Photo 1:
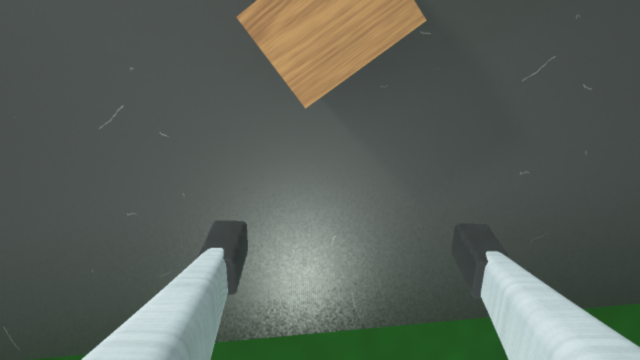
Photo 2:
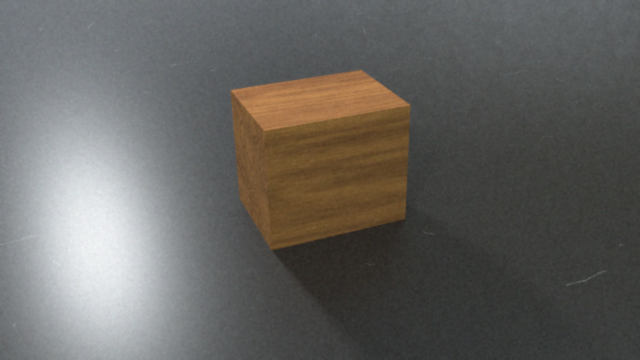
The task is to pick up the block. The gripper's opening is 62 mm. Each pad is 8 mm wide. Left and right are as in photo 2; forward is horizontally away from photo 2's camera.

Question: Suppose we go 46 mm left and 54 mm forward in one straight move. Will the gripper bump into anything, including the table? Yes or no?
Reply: No
